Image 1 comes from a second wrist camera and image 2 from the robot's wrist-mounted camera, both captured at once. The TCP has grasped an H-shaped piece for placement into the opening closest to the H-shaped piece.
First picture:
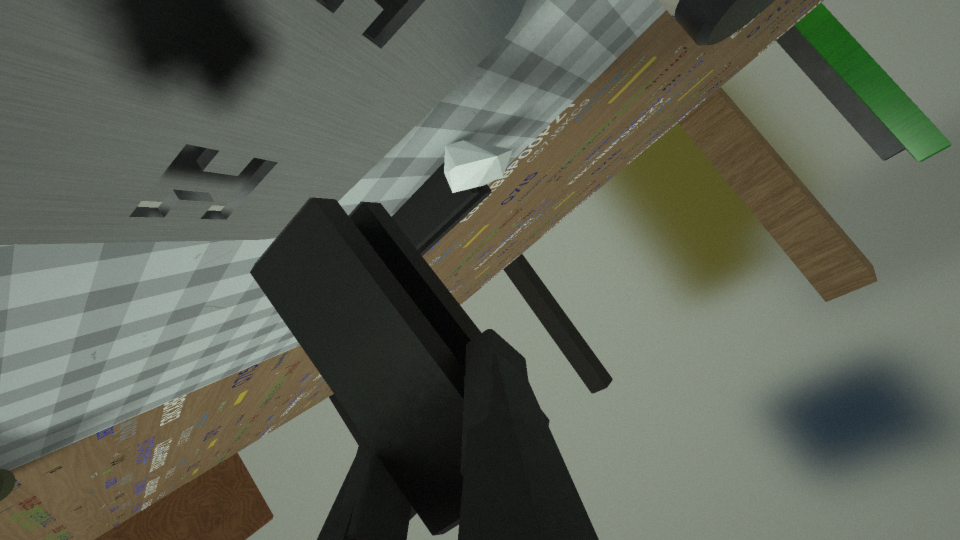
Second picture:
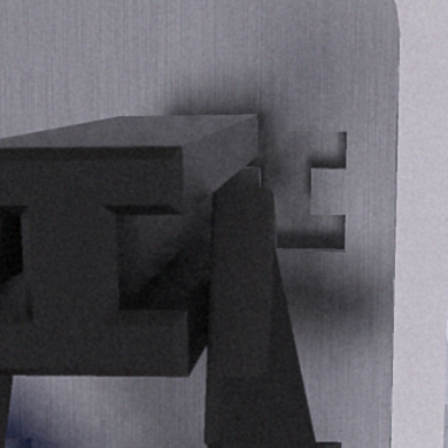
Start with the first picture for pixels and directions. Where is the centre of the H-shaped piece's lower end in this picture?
(317, 231)
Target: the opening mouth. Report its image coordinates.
(209, 187)
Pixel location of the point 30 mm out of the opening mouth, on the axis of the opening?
(273, 291)
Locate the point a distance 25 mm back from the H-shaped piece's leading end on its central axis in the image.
(381, 317)
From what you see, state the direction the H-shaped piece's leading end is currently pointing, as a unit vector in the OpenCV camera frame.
[-0.62, -0.77, 0.15]
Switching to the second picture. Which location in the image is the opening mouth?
(285, 191)
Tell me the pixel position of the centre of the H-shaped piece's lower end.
(191, 183)
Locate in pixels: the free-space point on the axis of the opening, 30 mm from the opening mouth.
(281, 215)
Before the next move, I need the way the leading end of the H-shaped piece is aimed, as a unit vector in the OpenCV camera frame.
[0.07, -0.10, 0.99]
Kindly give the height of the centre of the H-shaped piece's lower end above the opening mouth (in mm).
25
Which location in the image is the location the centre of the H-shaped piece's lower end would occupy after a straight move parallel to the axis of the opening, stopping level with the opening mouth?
(206, 167)
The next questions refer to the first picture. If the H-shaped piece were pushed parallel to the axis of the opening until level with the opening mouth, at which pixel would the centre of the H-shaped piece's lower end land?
(262, 147)
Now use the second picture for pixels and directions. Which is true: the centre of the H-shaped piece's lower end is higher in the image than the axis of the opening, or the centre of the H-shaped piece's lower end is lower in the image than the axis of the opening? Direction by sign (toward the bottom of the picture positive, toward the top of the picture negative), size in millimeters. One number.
-5
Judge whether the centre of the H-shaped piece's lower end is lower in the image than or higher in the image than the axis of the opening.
higher
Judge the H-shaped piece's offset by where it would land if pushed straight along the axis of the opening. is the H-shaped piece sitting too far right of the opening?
no
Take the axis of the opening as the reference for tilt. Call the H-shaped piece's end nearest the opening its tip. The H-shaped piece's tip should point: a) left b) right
a
